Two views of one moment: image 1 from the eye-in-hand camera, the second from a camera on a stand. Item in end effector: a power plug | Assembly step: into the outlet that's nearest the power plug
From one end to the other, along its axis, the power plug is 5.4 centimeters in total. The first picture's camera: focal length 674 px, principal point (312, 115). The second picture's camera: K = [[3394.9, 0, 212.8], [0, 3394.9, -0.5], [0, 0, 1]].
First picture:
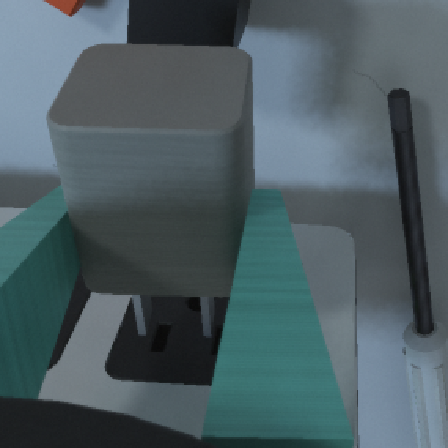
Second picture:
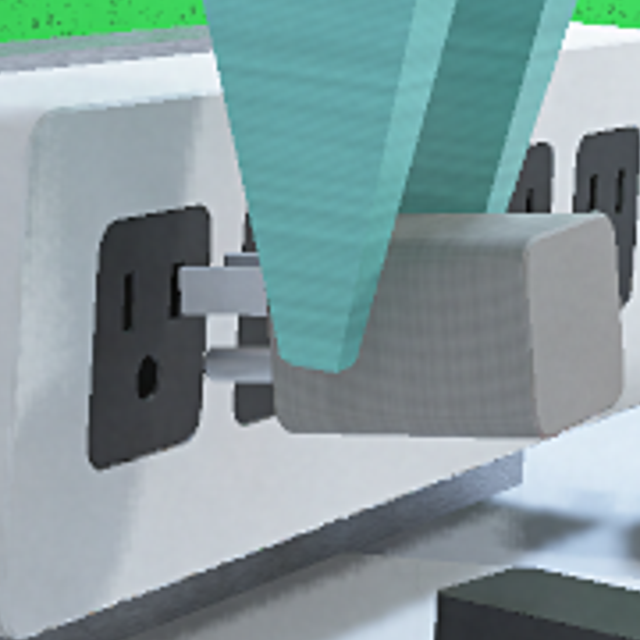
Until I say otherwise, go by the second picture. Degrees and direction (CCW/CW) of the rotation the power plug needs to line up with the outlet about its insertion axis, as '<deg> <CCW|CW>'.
3 CW
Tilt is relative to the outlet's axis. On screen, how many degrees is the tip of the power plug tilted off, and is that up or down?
7°, down
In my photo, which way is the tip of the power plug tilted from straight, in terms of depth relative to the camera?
Away from the camera
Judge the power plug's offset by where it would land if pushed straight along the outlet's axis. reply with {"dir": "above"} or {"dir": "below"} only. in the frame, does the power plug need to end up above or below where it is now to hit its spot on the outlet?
{"dir": "below"}
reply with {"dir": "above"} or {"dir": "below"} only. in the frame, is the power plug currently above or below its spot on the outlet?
{"dir": "above"}
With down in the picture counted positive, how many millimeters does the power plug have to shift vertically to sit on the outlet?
3.1 mm
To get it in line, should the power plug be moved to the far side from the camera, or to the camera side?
To the camera side, 1.5 mm.
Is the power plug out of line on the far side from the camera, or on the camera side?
On the far side from the camera, 1.5 mm.
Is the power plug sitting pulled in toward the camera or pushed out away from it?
Pushed out away from the camera, 1.5 mm.
